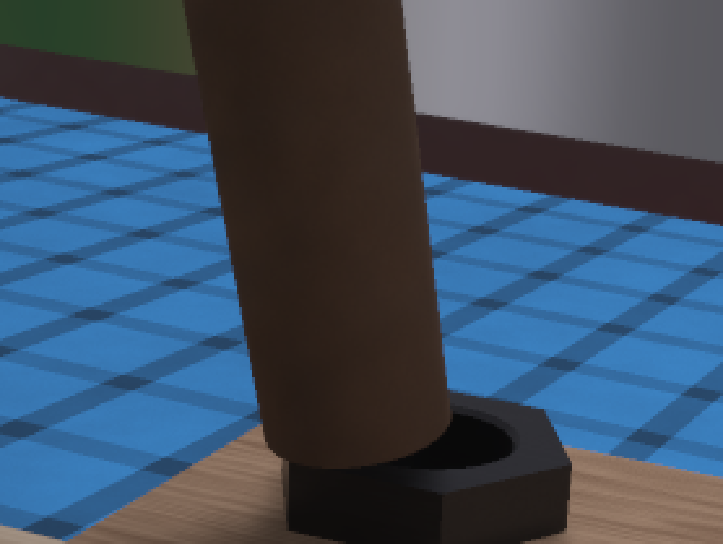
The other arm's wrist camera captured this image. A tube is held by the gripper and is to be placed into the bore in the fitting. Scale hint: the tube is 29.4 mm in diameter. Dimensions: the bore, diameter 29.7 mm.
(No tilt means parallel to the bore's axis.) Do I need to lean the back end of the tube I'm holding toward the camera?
No.

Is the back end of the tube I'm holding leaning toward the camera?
Yes.

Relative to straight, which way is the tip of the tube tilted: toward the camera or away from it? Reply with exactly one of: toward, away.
away

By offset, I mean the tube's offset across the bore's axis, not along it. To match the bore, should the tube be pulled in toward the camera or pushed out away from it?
Pushed out

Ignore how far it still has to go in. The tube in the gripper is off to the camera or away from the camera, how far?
To the camera, 8.8 mm.

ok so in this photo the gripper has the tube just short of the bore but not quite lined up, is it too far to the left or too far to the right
too far to the left

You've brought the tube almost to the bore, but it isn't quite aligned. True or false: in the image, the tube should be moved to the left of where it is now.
False

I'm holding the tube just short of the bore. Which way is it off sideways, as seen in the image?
Left.

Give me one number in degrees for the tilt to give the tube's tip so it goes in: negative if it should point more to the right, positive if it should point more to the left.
+9°

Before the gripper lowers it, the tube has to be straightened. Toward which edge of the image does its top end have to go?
Right

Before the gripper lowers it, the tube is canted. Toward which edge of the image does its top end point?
Left
